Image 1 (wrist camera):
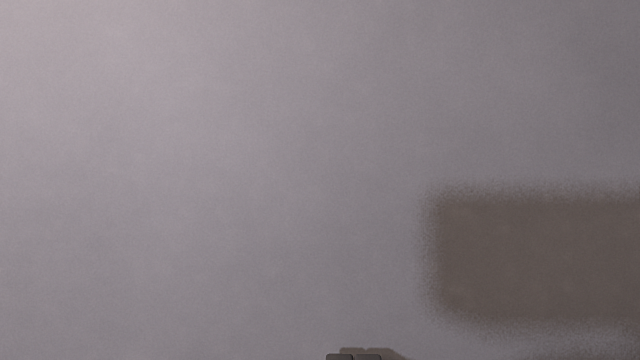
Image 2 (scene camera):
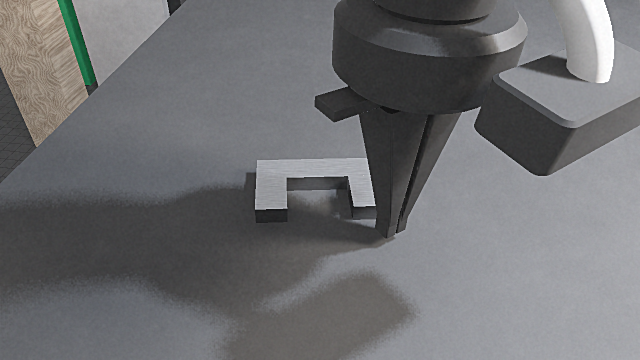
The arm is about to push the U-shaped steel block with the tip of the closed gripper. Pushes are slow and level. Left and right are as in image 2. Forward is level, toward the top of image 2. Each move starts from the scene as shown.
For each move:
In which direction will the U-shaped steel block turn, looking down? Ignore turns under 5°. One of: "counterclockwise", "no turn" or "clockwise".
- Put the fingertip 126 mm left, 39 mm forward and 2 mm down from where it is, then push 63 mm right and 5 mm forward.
no turn
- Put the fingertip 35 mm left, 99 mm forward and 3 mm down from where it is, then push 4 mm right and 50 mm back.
clockwise
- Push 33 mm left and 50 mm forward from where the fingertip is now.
counterclockwise
